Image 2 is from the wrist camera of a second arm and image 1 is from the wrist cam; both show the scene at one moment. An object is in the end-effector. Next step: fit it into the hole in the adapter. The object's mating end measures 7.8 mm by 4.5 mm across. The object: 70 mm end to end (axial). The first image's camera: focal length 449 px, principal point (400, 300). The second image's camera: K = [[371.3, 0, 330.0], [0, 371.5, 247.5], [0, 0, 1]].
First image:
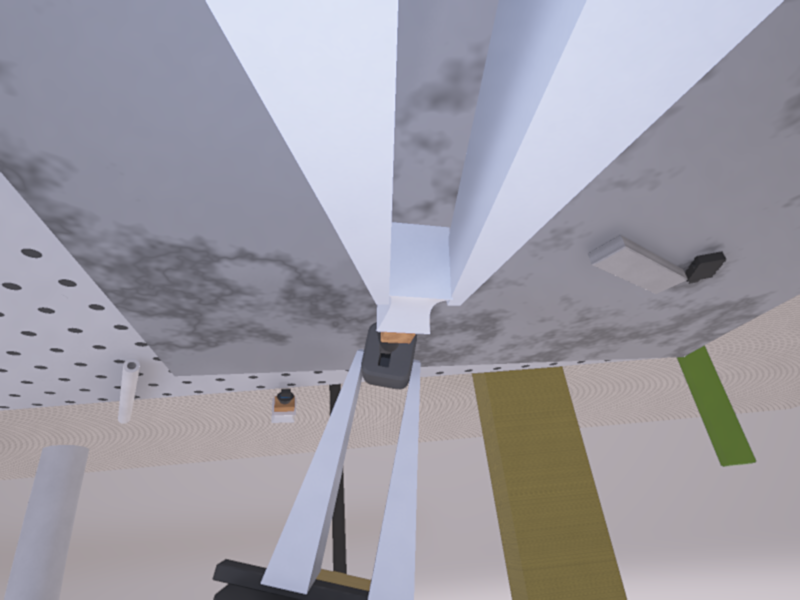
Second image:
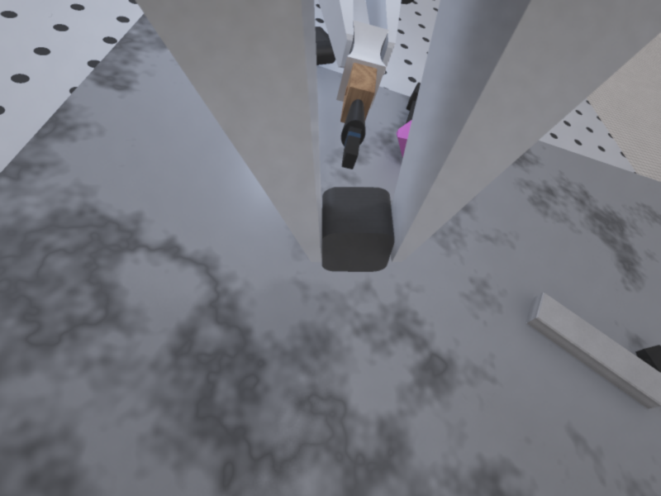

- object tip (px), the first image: (384, 344)
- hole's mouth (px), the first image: (384, 357)
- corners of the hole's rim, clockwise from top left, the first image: (381, 347), (391, 349), (388, 367), (377, 365)
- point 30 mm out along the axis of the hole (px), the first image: (385, 333)
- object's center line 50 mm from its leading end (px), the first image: (406, 292)
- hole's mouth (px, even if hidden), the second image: (351, 200)
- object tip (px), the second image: (349, 161)
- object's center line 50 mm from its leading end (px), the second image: (361, 75)
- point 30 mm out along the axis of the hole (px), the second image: (348, 137)
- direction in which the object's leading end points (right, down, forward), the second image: [-0.12, 0.85, -0.51]
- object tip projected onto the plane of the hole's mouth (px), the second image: (351, 200)
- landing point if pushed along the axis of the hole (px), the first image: (384, 357)
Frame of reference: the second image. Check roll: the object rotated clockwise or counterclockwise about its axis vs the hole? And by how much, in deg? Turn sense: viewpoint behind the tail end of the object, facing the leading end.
counterclockwise, 10°
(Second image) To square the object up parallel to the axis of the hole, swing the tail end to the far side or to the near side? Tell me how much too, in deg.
near side, 1°
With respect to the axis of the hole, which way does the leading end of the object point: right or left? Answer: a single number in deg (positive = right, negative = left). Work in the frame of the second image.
-7
